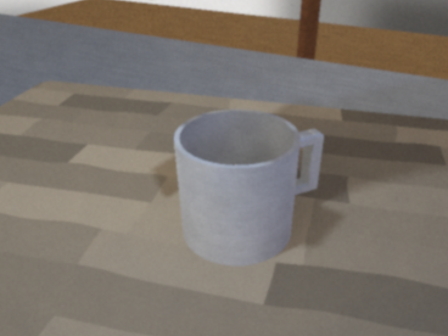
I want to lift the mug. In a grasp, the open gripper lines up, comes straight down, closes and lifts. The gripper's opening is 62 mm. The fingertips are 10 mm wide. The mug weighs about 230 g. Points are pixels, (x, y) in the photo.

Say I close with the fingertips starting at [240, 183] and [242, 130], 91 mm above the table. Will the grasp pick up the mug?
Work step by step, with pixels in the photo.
Way in: clear.
Between the pads: nothing. They close 8 mm short of it.
Answer: No.
